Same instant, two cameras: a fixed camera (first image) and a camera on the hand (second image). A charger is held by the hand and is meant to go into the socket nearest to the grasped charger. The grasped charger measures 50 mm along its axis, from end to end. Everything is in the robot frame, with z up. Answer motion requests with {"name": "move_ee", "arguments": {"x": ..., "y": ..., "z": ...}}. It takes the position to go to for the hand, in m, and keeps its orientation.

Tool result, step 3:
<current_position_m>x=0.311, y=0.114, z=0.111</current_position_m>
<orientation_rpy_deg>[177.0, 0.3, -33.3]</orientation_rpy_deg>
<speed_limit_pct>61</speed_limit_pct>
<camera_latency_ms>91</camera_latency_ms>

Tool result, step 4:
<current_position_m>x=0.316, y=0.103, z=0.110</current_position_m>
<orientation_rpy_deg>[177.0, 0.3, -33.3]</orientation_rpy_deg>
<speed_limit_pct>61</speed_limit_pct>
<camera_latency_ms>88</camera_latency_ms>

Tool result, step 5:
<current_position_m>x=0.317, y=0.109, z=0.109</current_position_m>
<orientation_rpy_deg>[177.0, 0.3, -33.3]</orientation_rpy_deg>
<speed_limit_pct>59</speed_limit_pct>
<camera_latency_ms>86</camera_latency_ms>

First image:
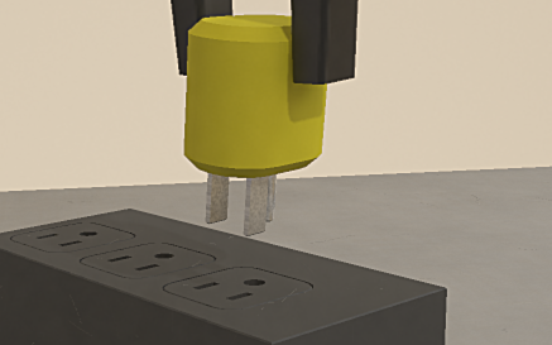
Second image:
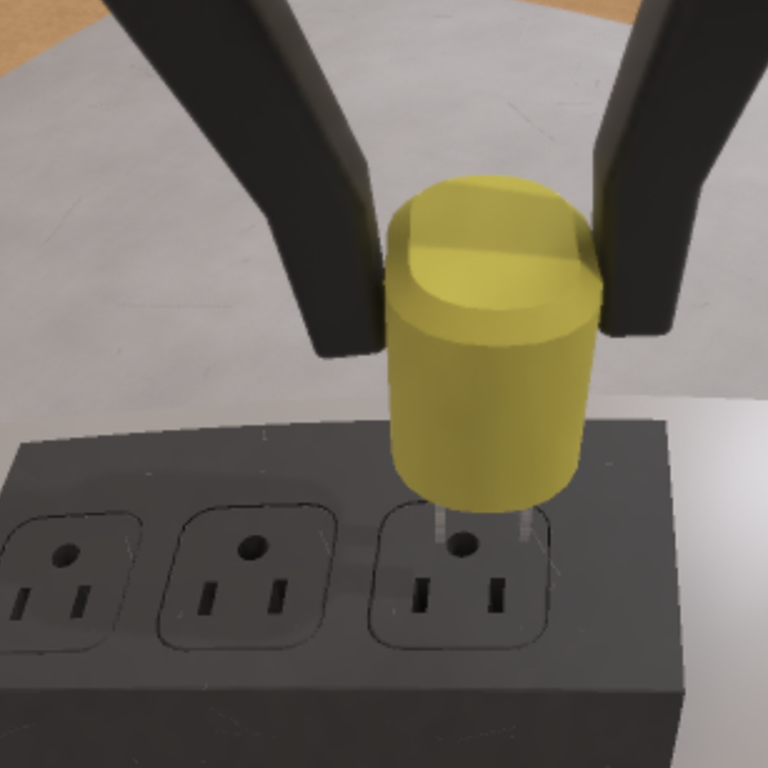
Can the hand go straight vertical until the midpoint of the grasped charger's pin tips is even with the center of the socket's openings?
{"name": "move_ee", "arguments": {"x": 0.317, "y": 0.109, "z": 0.092}}

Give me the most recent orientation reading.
[177.0, 0.3, -33.3]

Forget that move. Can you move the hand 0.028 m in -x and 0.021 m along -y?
{"name": "move_ee", "arguments": {"x": 0.289, "y": 0.088, "z": 0.109}}
